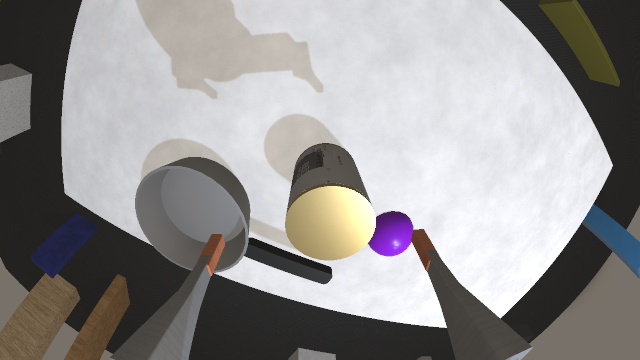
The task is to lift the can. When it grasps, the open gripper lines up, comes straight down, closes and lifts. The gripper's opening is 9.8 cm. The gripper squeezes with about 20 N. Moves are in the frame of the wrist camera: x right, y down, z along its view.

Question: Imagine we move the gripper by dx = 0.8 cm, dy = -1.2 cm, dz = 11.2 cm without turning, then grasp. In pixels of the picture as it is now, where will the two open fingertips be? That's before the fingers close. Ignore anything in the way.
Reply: [275, 199] and [378, 197]

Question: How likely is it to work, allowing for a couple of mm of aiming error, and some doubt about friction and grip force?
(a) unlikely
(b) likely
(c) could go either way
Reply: b
